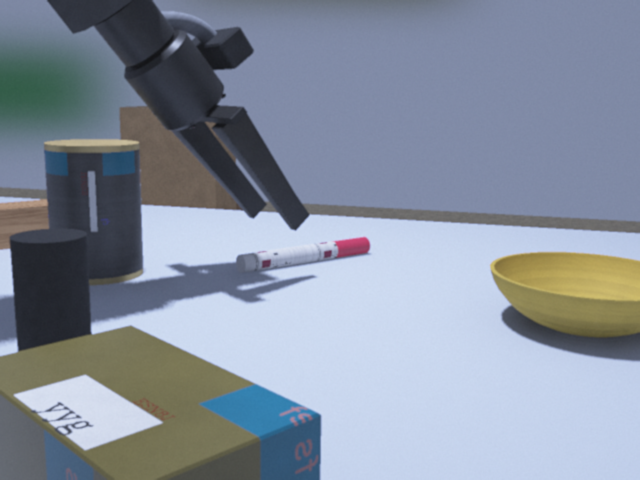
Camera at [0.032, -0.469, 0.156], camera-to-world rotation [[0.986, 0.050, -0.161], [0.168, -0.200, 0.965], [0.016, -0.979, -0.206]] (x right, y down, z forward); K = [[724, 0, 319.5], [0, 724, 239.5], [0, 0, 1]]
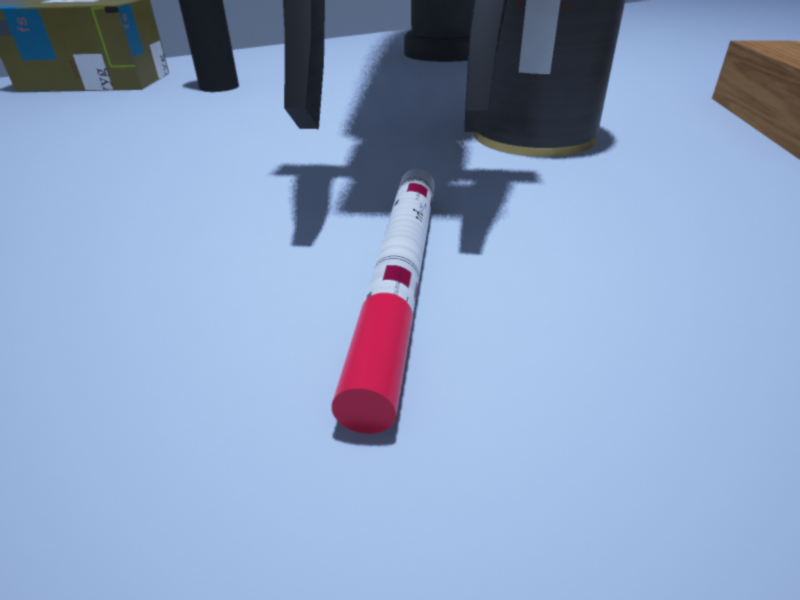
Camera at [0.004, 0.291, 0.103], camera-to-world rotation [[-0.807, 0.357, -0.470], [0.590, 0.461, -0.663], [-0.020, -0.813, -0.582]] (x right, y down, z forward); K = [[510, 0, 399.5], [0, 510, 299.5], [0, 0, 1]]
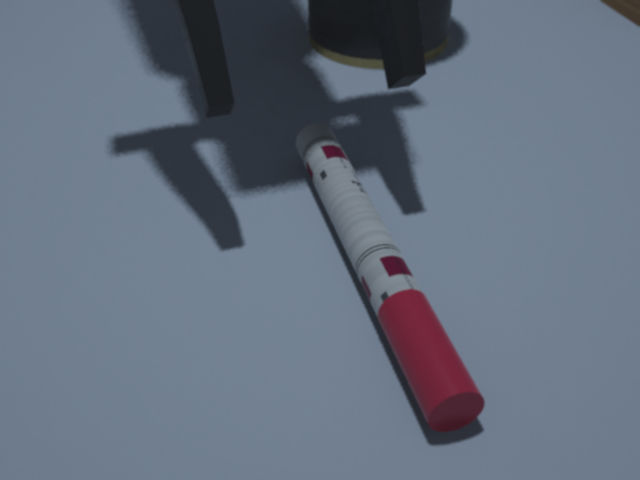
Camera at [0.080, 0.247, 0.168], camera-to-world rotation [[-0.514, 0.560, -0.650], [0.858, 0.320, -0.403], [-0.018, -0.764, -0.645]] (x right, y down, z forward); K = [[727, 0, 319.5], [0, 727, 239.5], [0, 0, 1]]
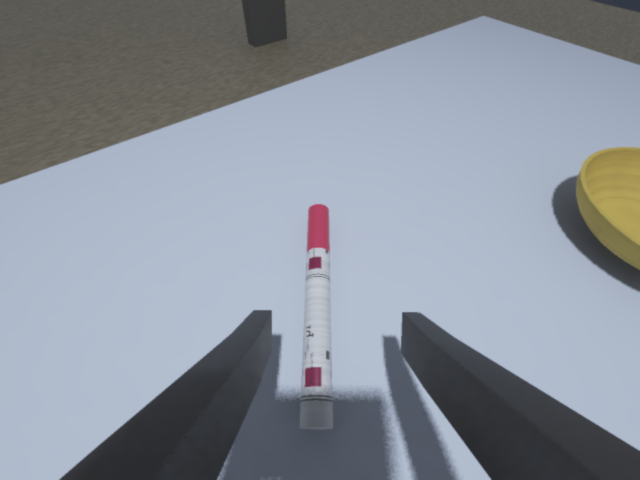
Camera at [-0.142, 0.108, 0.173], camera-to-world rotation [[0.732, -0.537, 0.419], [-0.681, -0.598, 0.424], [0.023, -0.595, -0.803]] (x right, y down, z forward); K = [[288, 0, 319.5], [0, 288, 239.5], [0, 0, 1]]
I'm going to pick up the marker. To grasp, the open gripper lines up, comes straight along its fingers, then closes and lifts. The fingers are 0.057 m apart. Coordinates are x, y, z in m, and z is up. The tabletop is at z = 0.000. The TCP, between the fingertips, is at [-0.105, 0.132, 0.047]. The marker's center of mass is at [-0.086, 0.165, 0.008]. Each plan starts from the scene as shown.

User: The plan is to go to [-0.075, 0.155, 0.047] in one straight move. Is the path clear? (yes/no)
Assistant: yes

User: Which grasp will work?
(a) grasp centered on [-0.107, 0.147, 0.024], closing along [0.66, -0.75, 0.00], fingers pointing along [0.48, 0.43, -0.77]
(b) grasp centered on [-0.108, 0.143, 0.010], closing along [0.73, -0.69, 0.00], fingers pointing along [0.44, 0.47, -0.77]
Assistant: (b)

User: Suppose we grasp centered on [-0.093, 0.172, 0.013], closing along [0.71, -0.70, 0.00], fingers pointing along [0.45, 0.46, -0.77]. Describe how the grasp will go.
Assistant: It's held firmly, and lifts cleanly.

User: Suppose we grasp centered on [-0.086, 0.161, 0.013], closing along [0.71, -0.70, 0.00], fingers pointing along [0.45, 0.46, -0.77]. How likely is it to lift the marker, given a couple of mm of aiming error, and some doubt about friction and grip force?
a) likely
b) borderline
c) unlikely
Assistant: a

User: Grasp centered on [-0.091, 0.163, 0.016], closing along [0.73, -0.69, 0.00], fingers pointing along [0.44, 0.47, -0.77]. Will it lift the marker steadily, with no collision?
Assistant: Yes

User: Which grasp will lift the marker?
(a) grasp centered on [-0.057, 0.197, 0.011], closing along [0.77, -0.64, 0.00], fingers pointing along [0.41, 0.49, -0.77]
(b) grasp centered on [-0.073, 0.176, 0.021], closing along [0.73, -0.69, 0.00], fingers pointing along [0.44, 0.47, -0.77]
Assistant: (a)
